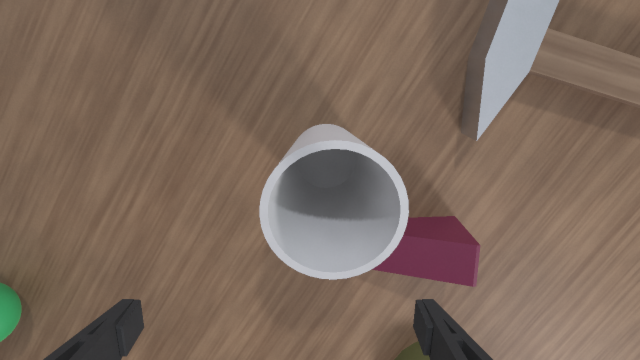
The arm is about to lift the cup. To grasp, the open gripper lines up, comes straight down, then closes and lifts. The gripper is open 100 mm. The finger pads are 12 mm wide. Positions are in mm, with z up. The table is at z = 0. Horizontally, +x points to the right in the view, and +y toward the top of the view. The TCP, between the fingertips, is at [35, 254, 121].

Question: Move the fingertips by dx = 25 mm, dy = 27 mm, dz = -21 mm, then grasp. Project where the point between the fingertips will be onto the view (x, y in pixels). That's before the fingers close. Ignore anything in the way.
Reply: [343, 222]

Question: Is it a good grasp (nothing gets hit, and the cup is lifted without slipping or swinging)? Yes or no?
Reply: No

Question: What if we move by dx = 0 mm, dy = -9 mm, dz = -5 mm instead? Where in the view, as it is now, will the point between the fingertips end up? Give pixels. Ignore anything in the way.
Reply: [281, 326]

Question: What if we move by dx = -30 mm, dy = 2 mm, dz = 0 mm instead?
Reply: [198, 309]

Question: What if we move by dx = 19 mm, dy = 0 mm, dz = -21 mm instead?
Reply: [329, 283]
